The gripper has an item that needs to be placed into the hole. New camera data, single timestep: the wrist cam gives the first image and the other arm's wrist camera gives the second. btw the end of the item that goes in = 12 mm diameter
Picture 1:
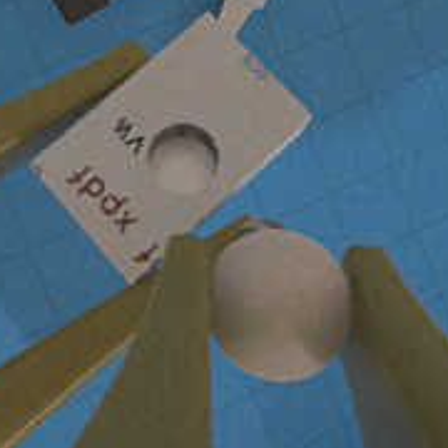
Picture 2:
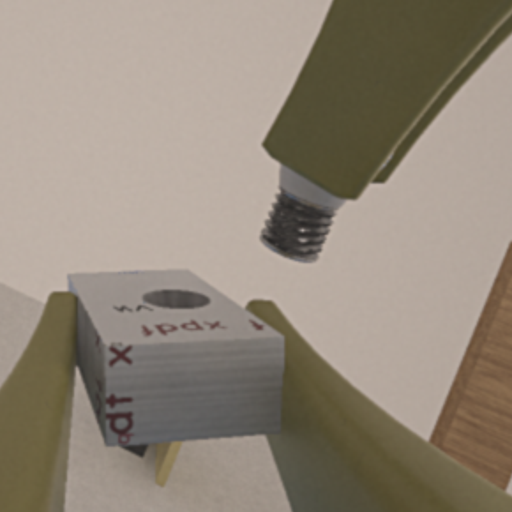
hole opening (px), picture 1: [183, 157]
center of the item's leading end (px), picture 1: [263, 251]
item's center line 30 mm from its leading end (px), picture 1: [281, 316]
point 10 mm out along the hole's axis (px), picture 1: [185, 147]
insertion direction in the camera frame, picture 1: [0.04, 0.32, 0.95]
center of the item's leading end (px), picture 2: [287, 248]
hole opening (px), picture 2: [175, 298]
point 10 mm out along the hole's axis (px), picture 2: [175, 248]
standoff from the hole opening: 10 mm
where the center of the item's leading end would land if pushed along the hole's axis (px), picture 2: [286, 297]
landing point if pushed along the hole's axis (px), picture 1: [256, 255]
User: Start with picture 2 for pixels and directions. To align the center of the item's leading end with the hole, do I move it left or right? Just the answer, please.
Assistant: left
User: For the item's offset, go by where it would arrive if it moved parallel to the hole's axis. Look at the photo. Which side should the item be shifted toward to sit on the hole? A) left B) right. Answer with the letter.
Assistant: A
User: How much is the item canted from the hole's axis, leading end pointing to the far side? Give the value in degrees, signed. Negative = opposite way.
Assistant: +9.8
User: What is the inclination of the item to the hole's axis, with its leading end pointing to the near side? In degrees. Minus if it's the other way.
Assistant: -9.8
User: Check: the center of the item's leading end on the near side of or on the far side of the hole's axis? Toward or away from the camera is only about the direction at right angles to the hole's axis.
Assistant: far side
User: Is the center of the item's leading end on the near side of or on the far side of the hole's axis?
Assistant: far side
